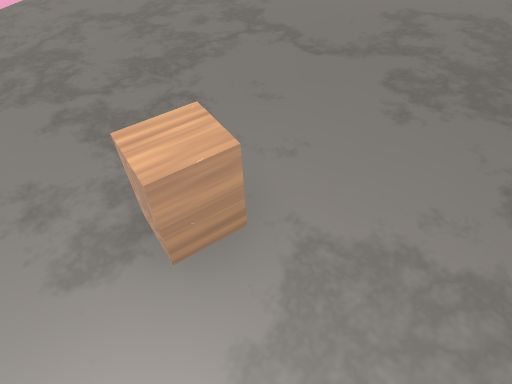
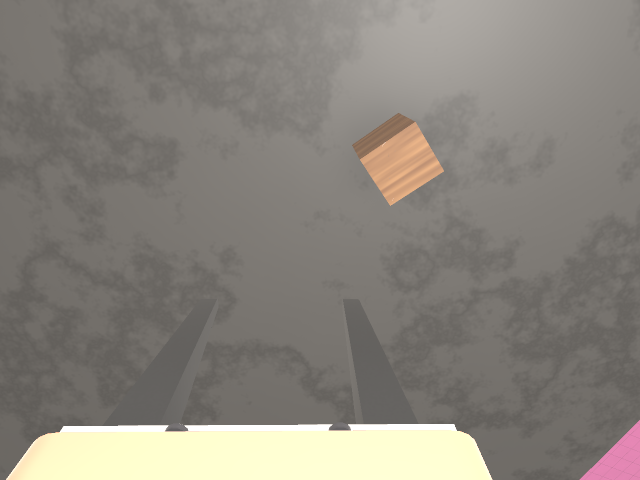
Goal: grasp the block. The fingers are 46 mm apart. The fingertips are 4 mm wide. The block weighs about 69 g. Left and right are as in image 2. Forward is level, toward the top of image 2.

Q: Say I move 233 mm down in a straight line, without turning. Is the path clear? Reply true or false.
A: false
